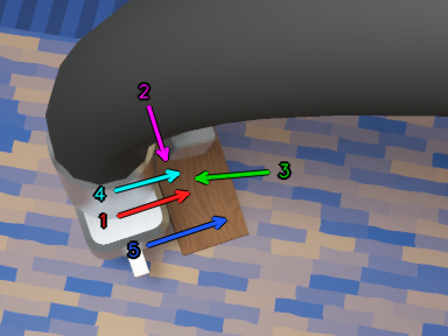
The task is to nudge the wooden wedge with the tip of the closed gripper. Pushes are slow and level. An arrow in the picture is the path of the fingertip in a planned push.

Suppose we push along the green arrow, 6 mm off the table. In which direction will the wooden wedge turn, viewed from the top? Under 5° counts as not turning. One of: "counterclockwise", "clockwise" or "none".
none
